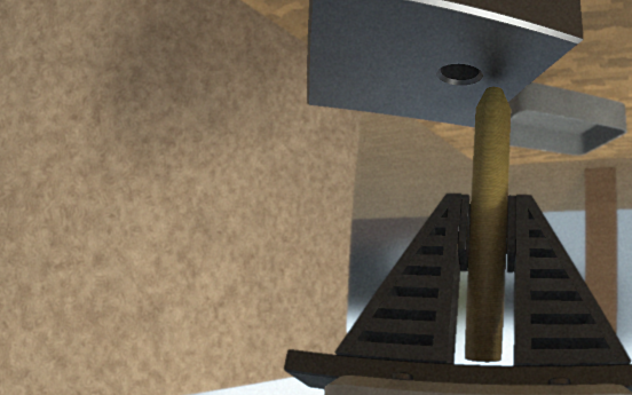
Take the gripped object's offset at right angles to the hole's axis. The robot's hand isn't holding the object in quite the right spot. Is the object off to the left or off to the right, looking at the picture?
It's off to the right.
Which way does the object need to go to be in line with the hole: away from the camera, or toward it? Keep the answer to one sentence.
It needs to go toward the camera.
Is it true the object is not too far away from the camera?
No
